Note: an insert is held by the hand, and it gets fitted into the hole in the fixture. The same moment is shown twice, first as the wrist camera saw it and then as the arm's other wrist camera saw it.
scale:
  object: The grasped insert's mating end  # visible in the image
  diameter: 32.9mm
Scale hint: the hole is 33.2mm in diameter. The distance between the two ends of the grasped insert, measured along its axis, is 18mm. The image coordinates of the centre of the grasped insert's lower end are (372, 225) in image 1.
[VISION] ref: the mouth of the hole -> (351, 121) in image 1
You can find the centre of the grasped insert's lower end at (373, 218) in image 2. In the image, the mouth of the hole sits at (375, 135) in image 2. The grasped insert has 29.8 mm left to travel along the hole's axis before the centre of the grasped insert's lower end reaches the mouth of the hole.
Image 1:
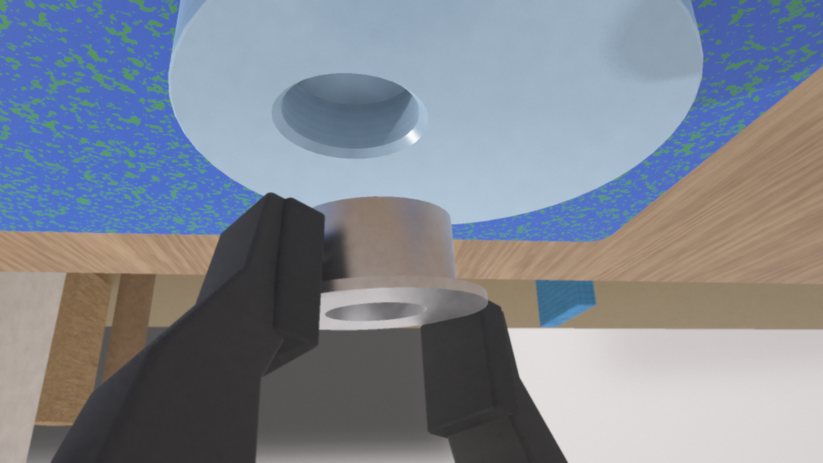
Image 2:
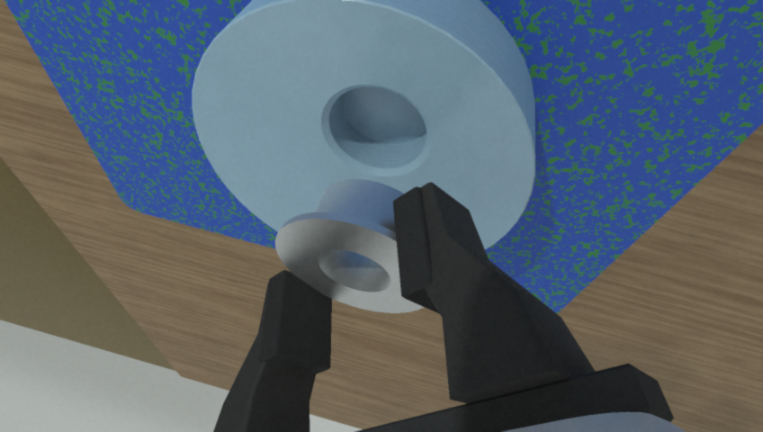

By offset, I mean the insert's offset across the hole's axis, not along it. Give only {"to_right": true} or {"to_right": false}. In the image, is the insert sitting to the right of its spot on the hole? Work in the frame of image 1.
{"to_right": true}

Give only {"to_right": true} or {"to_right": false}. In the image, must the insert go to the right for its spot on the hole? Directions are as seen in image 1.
{"to_right": false}

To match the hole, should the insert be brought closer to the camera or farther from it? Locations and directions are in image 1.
Farther

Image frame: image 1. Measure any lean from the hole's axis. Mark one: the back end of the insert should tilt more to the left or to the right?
left

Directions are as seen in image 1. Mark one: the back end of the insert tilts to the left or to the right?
right

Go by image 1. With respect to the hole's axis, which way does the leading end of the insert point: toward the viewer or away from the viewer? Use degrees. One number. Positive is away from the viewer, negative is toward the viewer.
-2.6

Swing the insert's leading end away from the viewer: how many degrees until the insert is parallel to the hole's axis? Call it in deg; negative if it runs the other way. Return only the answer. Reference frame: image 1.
2.6

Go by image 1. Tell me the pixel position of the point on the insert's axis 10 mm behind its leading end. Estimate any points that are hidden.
(374, 272)

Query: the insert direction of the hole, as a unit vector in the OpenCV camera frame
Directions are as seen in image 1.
[-0.02, -0.93, 0.36]

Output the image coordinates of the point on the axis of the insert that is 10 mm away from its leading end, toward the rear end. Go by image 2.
(363, 246)

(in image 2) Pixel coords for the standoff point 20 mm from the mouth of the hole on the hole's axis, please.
(359, 177)

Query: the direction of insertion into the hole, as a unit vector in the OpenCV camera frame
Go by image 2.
[0.23, -0.75, 0.62]

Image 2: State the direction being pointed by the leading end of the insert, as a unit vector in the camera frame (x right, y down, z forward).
[0.28, -0.77, 0.58]

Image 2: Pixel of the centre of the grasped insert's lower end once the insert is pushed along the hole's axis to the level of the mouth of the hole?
(394, 151)

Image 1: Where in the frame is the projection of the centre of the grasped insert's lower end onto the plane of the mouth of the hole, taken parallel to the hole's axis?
(373, 105)

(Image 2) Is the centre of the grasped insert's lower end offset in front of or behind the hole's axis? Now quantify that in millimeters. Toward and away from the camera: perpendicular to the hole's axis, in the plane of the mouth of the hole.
4.1 mm behind

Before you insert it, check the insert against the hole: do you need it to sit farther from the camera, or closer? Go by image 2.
Closer
